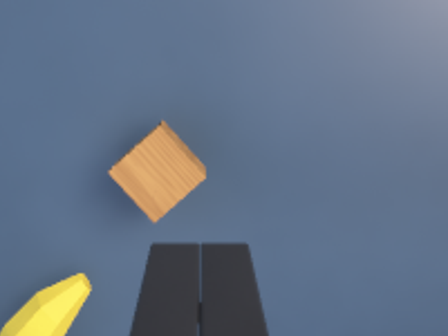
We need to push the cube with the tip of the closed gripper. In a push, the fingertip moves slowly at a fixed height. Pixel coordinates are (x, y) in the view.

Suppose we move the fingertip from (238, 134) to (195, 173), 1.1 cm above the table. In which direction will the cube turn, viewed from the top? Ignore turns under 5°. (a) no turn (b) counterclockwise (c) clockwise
c
